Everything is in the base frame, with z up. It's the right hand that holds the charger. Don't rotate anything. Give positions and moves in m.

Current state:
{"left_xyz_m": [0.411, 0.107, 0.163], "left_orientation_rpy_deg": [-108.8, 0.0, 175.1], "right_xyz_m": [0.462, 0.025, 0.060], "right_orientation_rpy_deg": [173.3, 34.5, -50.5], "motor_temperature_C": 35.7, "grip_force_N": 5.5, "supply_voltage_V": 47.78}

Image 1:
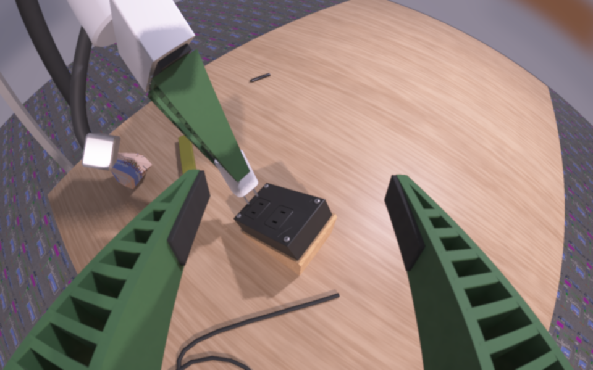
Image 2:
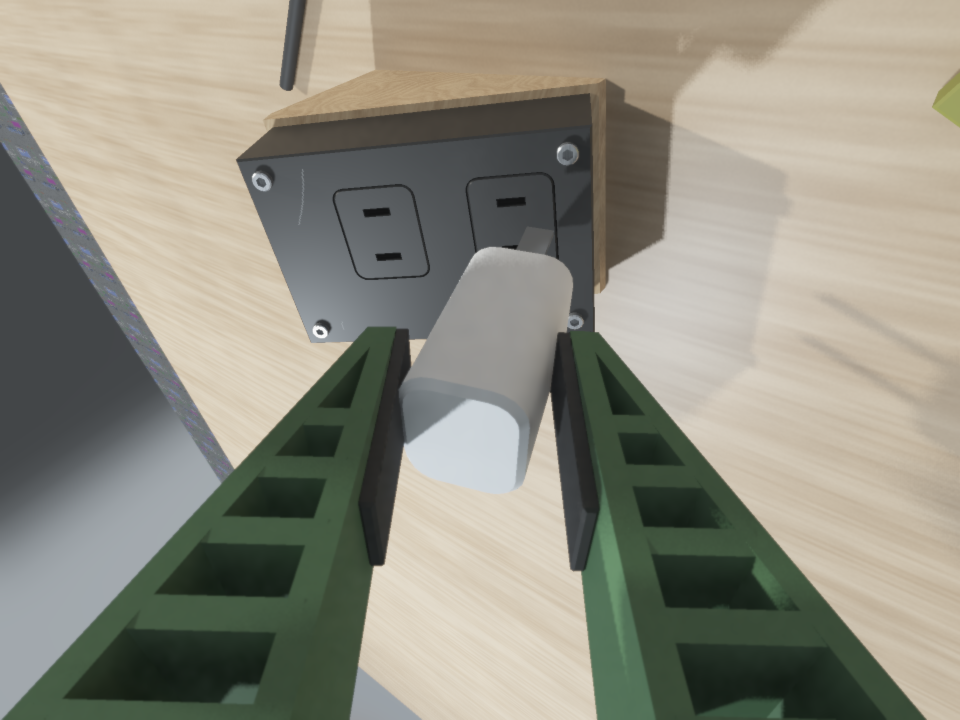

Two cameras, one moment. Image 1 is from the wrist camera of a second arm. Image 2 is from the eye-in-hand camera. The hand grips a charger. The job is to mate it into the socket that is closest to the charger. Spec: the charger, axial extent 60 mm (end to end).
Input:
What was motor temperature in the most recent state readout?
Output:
35.7 C
